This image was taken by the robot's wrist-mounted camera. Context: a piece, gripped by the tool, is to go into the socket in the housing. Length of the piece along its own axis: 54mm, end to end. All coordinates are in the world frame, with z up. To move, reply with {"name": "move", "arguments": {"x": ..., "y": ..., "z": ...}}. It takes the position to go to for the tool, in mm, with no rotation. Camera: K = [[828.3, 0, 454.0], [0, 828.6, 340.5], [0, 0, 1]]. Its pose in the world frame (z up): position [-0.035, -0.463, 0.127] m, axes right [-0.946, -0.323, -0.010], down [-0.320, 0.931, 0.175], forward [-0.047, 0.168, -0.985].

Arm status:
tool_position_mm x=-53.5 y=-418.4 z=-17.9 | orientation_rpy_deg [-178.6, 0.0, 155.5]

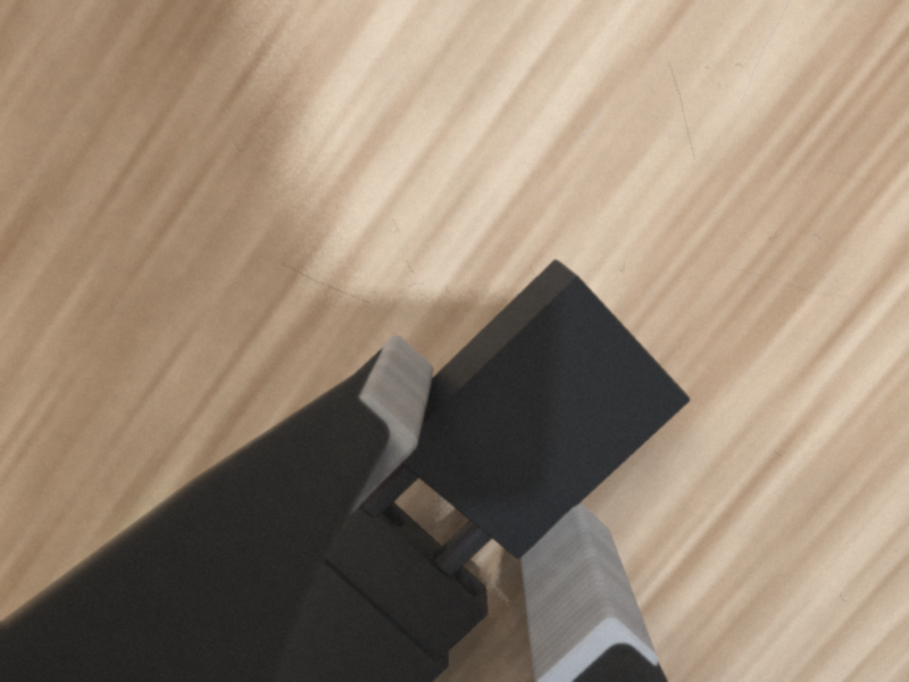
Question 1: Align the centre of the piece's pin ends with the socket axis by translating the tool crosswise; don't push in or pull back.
{"name": "move", "arguments": {"x": -59.1, "y": -415.7, "z": -24.6}}
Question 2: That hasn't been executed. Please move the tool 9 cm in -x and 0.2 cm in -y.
{"name": "move", "arguments": {"x": -143.5, "y": -420.4, "z": -17.9}}
